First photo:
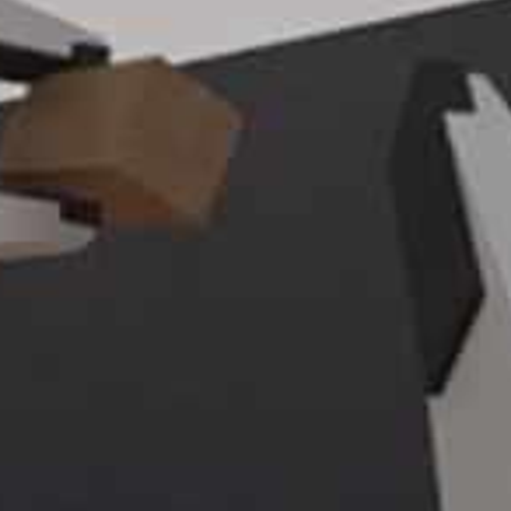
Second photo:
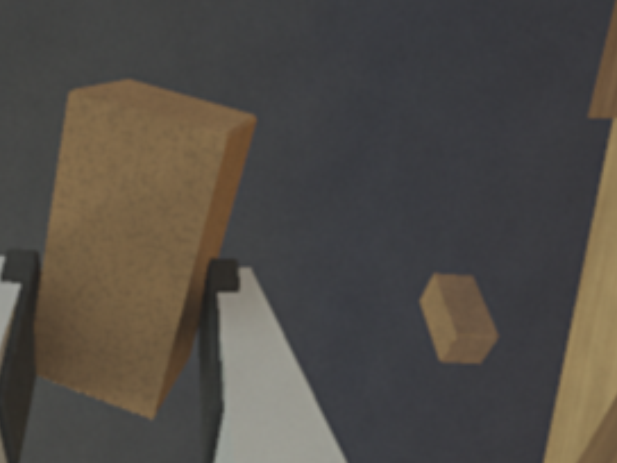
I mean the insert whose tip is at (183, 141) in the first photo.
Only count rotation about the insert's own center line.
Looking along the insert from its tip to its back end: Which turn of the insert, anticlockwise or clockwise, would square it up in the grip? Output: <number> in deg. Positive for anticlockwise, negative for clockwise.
17
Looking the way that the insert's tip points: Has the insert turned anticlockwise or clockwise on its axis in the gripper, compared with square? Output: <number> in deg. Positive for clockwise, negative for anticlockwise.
-17
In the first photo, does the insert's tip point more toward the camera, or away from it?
toward
